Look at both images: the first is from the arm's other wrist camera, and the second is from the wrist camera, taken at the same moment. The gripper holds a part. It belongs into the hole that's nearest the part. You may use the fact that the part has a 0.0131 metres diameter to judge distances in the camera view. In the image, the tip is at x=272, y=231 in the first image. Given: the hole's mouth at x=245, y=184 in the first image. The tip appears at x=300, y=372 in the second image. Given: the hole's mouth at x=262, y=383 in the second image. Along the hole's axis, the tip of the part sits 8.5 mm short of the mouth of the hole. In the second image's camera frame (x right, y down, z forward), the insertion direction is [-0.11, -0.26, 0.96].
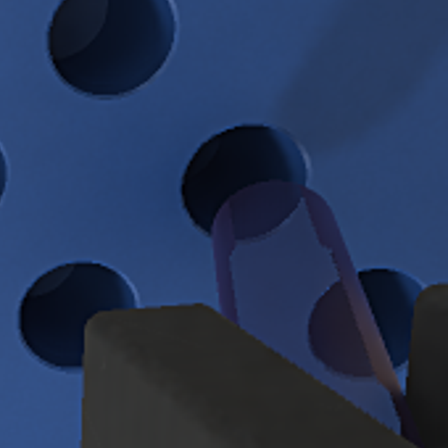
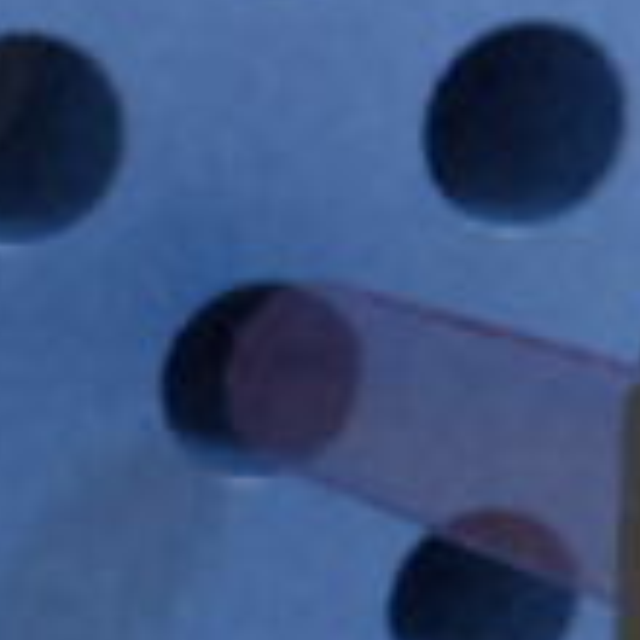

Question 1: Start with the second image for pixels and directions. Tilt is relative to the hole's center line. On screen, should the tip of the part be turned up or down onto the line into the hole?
up

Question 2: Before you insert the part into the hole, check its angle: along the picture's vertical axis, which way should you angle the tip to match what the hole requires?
Up

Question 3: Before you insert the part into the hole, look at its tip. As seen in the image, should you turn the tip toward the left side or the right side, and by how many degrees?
The right side, 17 degrees

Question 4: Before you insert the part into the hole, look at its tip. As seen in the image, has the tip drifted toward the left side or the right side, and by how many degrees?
The left side, 17 degrees

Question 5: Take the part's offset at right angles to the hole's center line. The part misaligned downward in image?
No

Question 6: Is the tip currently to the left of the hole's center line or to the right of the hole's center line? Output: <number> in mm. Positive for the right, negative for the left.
-0.4

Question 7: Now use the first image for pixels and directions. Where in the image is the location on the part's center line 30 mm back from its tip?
x=297, y=332

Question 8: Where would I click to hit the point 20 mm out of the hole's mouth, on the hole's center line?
x=318, y=230

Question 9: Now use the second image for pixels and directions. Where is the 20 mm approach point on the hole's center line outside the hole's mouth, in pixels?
x=366, y=480

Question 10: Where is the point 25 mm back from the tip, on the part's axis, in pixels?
x=568, y=464

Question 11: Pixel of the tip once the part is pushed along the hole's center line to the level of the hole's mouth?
x=259, y=336

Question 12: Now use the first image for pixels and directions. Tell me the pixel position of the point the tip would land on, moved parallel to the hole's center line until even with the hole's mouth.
x=244, y=211

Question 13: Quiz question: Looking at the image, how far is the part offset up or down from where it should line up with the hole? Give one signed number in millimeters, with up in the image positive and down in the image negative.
-3.5 mm

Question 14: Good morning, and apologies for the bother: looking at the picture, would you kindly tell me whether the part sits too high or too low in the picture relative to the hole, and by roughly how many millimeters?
Too low, by 3.5 mm
